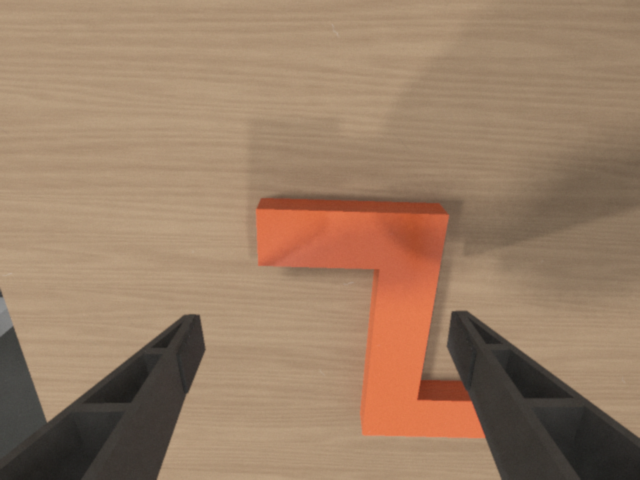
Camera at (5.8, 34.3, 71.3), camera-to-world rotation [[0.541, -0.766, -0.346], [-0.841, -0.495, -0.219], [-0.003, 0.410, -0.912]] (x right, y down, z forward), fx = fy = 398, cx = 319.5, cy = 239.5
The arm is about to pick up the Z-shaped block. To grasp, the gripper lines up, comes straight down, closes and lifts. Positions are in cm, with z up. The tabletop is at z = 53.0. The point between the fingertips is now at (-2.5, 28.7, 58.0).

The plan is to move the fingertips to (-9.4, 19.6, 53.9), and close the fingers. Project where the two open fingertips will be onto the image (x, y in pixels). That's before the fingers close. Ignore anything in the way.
(306, 434) and (470, 432)

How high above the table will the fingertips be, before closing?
0.9 cm

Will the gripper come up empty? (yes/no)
yes

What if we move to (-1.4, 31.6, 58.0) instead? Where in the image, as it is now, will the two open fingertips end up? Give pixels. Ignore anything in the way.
(149, 278) and (410, 274)
